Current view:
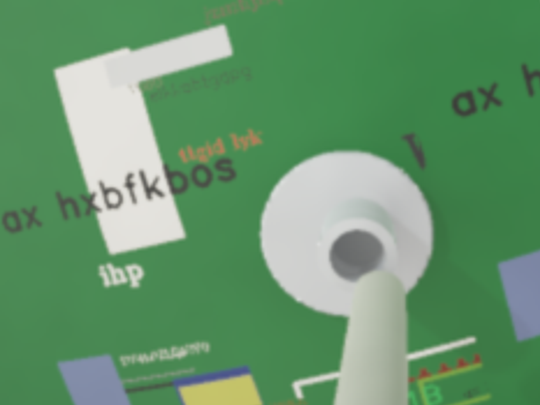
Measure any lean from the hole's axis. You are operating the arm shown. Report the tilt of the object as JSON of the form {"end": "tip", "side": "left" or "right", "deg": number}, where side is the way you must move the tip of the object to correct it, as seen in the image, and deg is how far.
{"end": "tip", "side": "left", "deg": 2}

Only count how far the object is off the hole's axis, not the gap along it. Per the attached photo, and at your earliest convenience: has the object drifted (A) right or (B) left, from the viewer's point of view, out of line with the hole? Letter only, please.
A

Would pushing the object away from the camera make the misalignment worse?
Yes

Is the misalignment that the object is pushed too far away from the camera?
Yes

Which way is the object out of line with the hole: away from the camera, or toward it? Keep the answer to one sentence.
It is out of line away from the camera.
